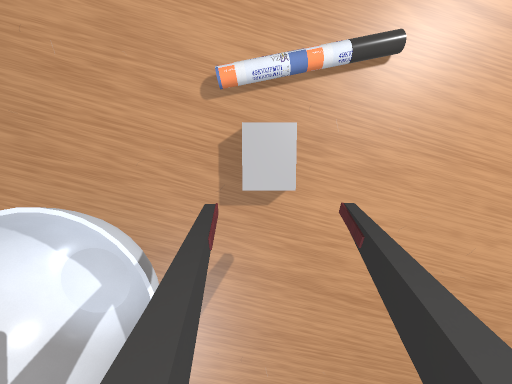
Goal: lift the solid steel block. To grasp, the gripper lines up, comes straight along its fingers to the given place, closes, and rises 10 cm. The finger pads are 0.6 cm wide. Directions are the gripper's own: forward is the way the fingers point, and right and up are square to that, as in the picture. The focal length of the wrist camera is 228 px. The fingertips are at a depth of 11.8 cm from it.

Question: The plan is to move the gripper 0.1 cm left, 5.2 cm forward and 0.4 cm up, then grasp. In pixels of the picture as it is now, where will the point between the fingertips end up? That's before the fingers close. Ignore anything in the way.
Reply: (270, 160)

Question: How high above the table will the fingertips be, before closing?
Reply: 2.8 cm

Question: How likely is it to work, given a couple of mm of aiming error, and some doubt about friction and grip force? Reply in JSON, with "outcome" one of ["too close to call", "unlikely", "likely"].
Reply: {"outcome": "unlikely"}
